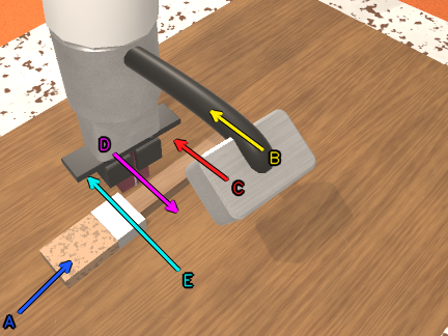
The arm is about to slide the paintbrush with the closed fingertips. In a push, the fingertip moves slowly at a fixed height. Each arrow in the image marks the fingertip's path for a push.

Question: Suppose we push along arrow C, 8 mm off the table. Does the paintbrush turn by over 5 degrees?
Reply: Yes
